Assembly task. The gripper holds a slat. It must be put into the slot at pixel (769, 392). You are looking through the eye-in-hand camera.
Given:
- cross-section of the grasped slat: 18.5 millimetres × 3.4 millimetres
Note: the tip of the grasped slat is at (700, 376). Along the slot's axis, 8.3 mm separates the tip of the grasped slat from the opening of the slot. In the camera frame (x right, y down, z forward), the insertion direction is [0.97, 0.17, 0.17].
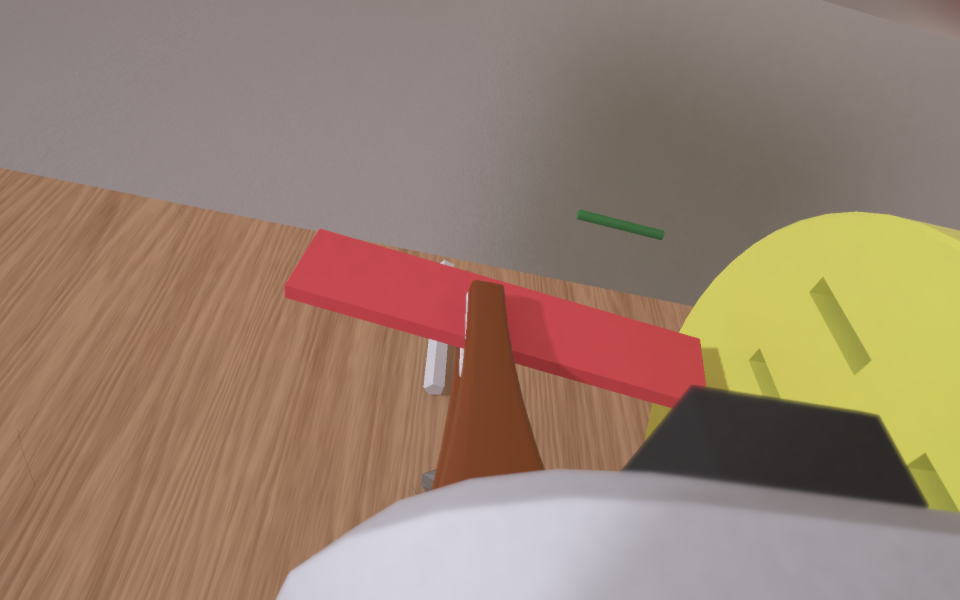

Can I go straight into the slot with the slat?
Not yet. Tilt the slat's tail end 7° down in the image and 7° closer to the camera, pivoting on its tip. Shift the slat 1.0 mm down in the image and 10.9 mm closer to the camera. Then push it straight in.
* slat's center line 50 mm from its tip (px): (469, 309)
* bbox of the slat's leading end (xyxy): [693, 338, 709, 416]
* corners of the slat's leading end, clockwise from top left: (700, 338), (709, 406), (701, 416), (693, 348)
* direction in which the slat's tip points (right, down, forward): [0.96, 0.28, 0.03]
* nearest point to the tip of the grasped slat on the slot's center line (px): (730, 386)
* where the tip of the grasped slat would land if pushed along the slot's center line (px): (736, 381)
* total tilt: 10°
